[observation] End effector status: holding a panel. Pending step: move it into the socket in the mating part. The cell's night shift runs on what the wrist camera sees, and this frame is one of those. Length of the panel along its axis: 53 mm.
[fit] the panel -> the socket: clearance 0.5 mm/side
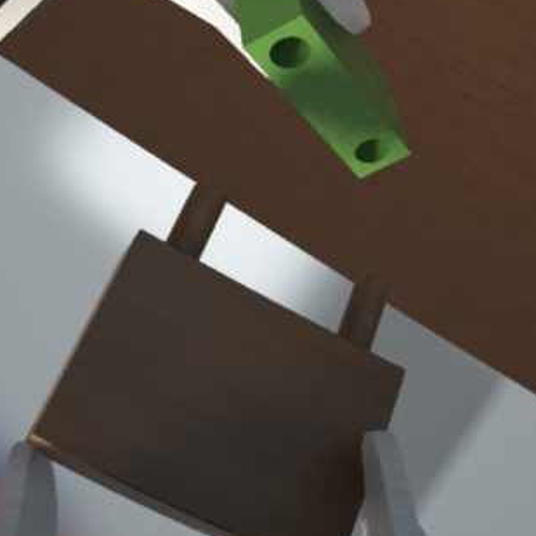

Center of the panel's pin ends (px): (294,238)
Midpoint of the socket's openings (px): (334,105)
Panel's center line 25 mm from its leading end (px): (244,359)
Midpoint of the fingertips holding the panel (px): (204,453)
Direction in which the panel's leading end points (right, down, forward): [0.36, -0.74, 0.57]
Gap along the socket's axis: 26 mm
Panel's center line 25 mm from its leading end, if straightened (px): (313,361)
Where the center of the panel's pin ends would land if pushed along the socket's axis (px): (277,132)
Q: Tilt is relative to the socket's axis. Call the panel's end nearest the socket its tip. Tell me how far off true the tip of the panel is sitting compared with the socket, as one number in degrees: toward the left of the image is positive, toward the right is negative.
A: -27°
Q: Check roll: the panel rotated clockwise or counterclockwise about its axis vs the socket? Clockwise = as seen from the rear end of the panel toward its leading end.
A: Counterclockwise
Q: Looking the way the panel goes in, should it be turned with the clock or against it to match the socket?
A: With it
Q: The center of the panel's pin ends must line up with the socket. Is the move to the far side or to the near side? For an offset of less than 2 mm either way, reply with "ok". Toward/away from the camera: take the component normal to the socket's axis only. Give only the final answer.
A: Near side
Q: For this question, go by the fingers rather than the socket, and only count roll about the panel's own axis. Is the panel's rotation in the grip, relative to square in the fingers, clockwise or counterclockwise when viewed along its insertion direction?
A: Clockwise
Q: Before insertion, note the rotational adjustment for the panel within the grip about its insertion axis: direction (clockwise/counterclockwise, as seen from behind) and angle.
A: Counterclockwise, 22°
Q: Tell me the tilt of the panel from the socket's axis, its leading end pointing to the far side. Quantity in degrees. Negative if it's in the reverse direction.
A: 0
